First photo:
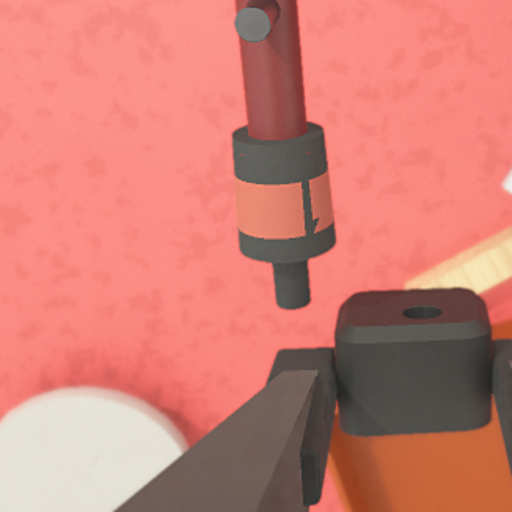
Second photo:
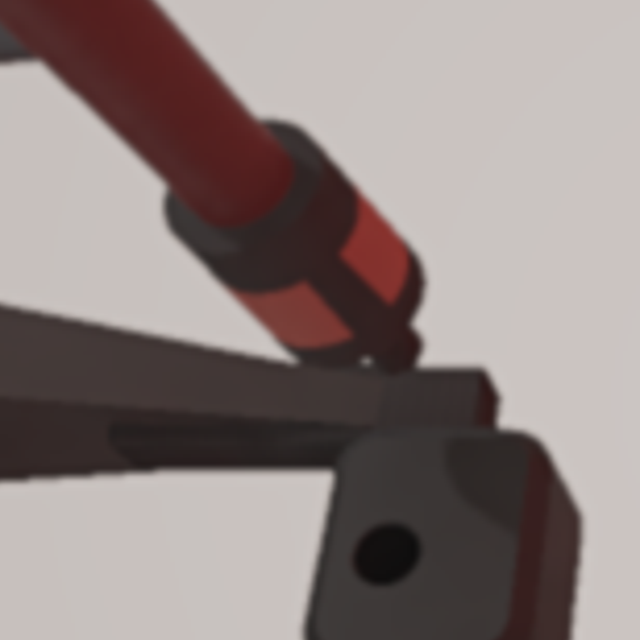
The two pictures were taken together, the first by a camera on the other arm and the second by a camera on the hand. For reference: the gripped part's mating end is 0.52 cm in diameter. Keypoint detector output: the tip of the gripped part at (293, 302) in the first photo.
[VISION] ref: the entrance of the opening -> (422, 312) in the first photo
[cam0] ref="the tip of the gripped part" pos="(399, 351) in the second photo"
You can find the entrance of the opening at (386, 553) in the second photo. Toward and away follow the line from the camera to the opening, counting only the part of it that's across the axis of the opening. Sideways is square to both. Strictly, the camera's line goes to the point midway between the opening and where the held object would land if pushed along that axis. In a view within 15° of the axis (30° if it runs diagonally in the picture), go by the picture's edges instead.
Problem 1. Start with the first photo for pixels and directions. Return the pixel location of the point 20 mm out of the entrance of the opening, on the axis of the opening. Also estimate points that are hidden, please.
(418, 183)
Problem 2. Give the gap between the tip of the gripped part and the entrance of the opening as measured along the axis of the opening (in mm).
3 mm
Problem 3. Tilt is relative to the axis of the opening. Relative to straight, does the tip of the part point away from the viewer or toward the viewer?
away
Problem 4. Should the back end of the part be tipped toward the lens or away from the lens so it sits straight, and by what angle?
Away from the lens, 7.2°
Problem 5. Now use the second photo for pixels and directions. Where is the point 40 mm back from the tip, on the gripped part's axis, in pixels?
(126, 59)
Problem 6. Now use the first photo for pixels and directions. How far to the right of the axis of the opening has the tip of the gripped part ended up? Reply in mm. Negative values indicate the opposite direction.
-19
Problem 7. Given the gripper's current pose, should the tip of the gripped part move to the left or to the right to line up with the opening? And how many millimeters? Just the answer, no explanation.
Right, 19 mm
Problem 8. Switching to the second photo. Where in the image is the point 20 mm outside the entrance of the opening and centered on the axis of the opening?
(296, 462)
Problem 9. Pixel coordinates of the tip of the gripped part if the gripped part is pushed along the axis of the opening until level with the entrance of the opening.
(408, 365)
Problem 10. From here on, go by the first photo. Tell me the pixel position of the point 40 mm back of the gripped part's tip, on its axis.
(269, 32)
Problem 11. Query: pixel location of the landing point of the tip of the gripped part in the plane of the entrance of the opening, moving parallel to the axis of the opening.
(294, 319)
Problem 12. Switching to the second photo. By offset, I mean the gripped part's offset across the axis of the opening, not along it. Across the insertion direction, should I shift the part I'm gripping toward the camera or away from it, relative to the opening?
I should shift it toward the camera.
